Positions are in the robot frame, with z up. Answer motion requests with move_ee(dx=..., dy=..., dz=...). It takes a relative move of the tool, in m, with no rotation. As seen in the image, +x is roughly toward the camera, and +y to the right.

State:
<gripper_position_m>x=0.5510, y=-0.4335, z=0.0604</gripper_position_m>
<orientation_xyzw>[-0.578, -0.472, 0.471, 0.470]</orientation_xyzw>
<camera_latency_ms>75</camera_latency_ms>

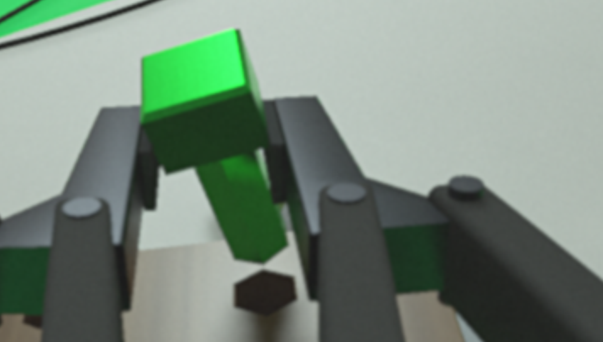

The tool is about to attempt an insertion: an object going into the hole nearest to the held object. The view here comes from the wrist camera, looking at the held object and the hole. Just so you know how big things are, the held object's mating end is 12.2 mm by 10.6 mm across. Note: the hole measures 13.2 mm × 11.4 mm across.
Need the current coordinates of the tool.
x=0.5510, y=-0.4335, z=0.0604
